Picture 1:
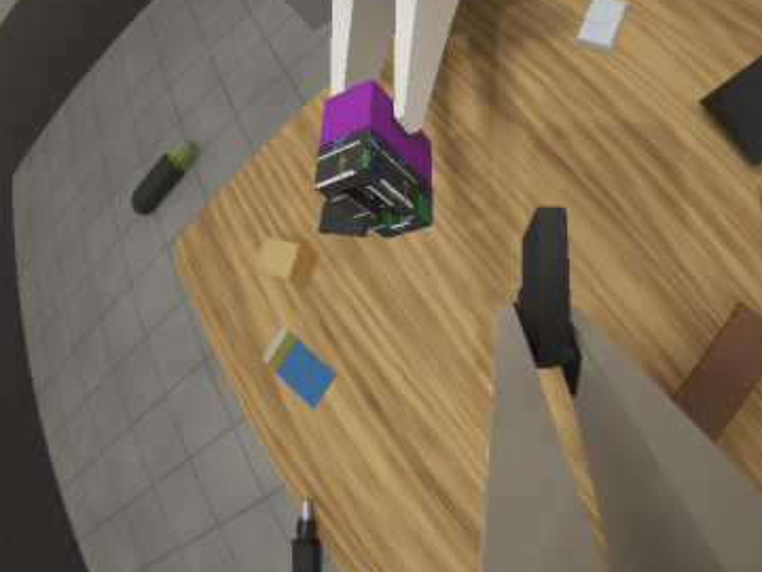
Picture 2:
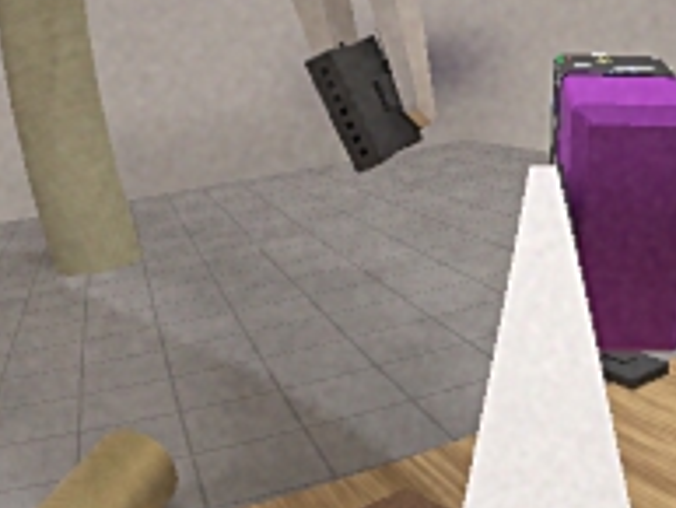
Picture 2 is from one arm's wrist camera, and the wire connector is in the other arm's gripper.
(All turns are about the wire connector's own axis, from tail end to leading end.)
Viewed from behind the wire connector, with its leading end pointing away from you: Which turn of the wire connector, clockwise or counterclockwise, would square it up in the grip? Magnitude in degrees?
0°
